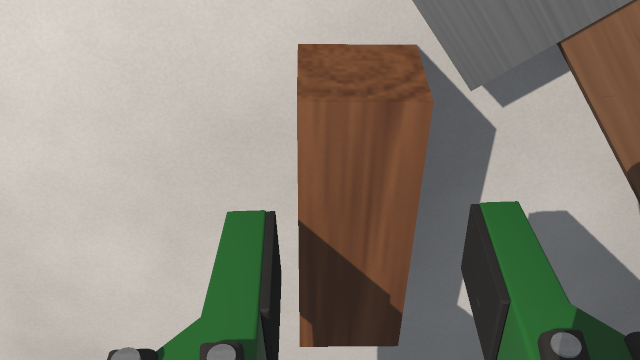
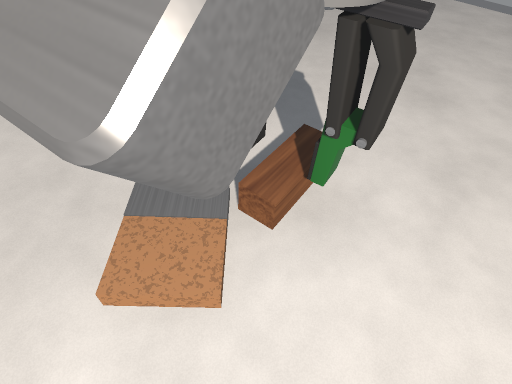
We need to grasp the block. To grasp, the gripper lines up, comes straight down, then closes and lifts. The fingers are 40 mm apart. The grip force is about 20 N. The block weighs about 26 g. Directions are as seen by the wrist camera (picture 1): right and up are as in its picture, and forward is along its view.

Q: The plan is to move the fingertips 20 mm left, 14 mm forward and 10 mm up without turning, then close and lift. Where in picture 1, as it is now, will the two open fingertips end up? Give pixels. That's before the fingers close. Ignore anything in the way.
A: (198, 195) and (367, 189)

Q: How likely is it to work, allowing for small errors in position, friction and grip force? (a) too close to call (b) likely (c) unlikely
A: c

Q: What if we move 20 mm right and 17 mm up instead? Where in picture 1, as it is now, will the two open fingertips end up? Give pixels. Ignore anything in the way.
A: (370, 162) and (557, 155)

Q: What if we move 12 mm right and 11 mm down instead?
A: (335, 292) and (521, 285)
